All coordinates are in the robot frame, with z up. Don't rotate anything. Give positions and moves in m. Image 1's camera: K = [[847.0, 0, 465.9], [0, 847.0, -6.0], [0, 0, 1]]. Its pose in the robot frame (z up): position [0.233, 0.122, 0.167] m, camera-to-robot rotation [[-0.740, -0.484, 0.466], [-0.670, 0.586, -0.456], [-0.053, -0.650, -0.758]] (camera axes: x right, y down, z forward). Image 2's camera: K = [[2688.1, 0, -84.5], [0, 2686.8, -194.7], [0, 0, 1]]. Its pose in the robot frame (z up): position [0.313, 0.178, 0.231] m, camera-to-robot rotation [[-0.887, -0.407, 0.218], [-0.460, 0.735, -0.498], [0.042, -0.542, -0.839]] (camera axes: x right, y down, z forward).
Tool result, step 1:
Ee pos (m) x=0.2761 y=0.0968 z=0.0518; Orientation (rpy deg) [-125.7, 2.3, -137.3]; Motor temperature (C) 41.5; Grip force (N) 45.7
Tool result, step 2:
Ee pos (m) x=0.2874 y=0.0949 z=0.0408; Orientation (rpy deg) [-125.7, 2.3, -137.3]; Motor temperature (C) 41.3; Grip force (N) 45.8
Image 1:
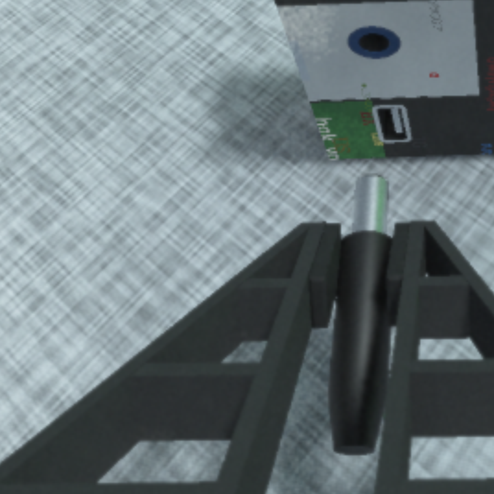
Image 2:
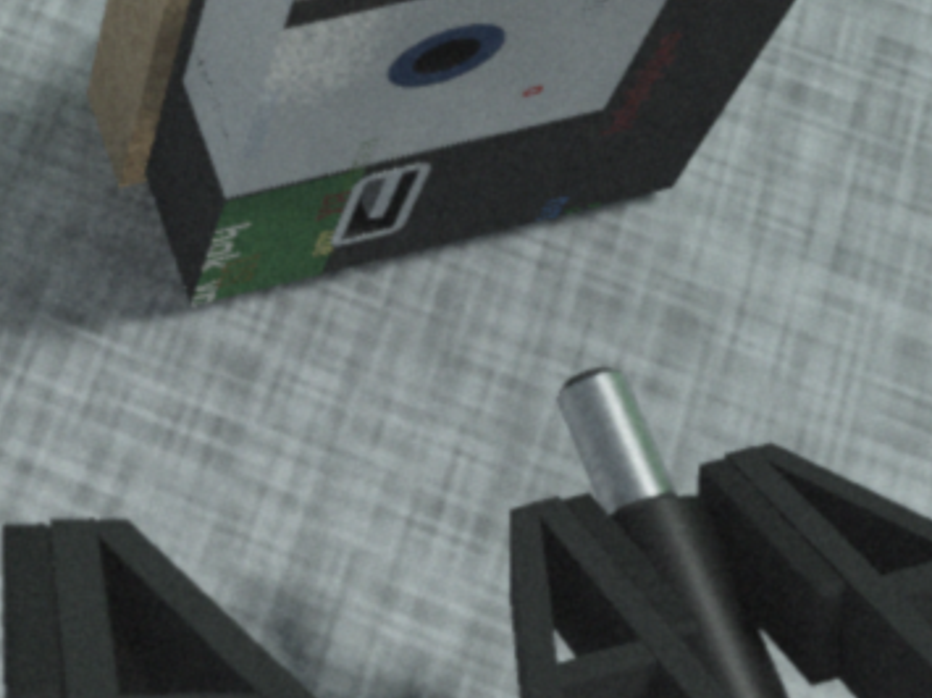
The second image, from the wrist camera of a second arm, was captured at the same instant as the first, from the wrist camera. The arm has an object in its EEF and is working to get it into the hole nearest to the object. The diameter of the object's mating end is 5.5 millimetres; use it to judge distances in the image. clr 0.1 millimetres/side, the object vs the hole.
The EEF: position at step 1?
x=0.2761 y=0.0968 z=0.0518
